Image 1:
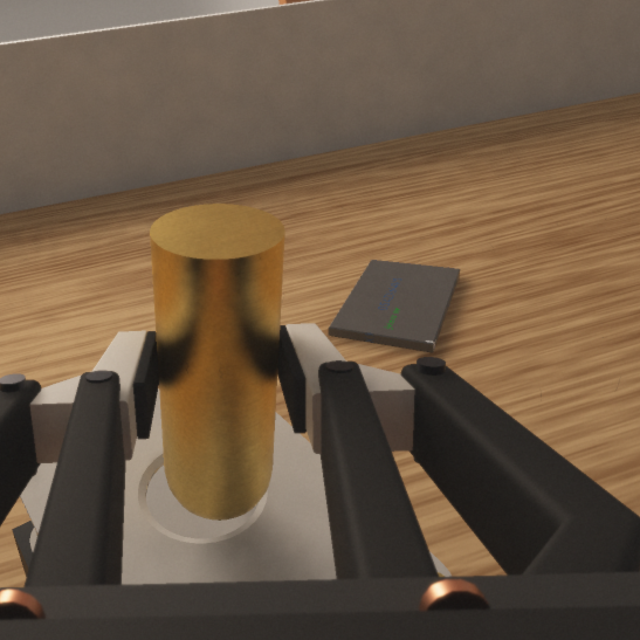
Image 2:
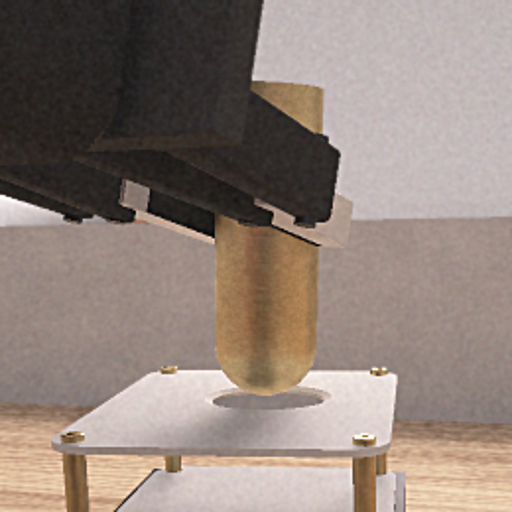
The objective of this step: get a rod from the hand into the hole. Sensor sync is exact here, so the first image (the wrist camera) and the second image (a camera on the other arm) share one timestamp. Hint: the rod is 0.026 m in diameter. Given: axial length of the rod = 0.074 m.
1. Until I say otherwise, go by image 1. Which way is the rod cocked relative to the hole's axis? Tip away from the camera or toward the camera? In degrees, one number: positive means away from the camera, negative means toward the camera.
-1
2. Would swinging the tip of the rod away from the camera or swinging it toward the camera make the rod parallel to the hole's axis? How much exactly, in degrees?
away, 1°
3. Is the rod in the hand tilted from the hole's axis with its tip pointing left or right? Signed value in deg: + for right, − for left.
-2
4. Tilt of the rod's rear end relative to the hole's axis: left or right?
right
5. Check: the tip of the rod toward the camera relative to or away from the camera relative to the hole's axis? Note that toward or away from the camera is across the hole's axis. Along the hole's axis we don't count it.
toward
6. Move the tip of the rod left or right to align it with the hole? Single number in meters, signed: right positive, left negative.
-0.004
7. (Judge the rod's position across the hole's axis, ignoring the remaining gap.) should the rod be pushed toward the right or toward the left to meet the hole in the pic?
toward the left
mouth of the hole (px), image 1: (202, 488)
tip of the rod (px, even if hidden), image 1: (218, 500)
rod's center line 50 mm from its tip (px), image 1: (217, 333)
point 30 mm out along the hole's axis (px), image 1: (196, 399)
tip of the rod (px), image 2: (265, 393)
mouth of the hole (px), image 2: (268, 396)
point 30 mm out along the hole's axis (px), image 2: (265, 282)
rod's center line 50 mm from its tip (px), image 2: (268, 192)
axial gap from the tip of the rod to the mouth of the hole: 0.002 m
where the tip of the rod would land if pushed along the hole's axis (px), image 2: (265, 402)
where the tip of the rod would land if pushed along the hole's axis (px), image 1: (218, 507)
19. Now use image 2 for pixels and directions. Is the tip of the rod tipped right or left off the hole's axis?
left
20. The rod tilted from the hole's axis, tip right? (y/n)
no
